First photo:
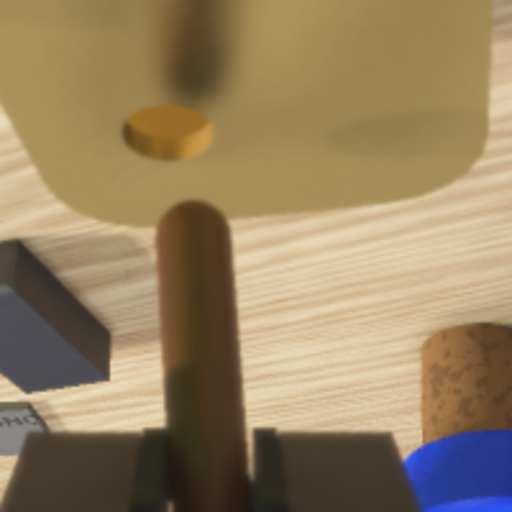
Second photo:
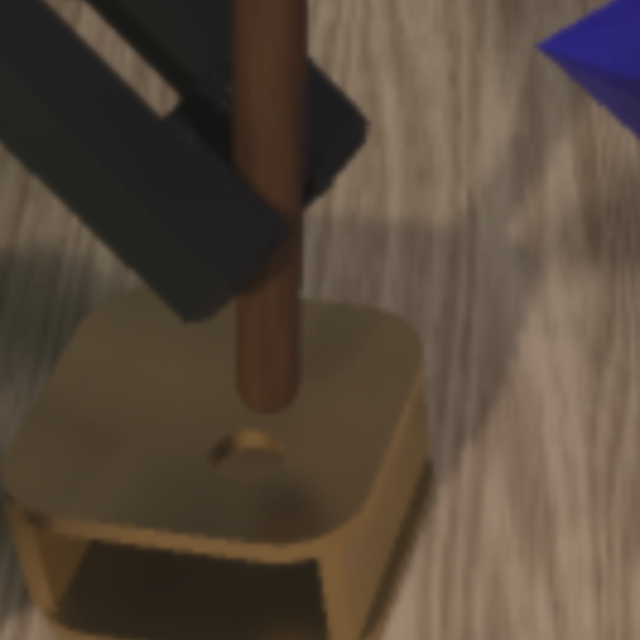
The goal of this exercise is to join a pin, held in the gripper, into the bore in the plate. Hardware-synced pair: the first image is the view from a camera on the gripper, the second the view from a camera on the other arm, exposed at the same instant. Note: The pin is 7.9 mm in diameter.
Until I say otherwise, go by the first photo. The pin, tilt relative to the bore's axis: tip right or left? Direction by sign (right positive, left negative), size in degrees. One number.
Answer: -4
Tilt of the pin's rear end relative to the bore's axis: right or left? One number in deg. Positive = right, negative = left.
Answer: 4
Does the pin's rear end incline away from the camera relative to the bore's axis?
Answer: Yes
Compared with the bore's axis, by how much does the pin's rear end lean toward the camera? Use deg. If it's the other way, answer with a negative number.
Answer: -6
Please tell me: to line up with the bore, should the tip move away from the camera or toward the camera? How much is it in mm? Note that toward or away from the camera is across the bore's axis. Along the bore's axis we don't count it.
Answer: Toward, 2.5 mm
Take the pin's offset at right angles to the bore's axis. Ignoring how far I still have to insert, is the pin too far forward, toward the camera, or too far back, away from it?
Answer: It's too far back.
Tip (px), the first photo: (191, 204)
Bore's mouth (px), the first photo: (167, 133)
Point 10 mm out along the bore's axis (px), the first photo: (166, 216)
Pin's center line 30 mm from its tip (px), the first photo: (209, 487)
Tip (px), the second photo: (267, 406)
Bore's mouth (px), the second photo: (247, 455)
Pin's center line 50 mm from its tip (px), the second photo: (270, 47)
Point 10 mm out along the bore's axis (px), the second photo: (236, 394)
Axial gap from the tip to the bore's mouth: 6.9 mm
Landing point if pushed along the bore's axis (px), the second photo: (274, 448)
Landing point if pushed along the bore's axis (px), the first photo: (191, 148)
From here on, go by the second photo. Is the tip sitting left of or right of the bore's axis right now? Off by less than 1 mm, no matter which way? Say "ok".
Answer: Right
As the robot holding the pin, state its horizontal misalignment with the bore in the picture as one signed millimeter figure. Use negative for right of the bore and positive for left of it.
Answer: -3.5 mm
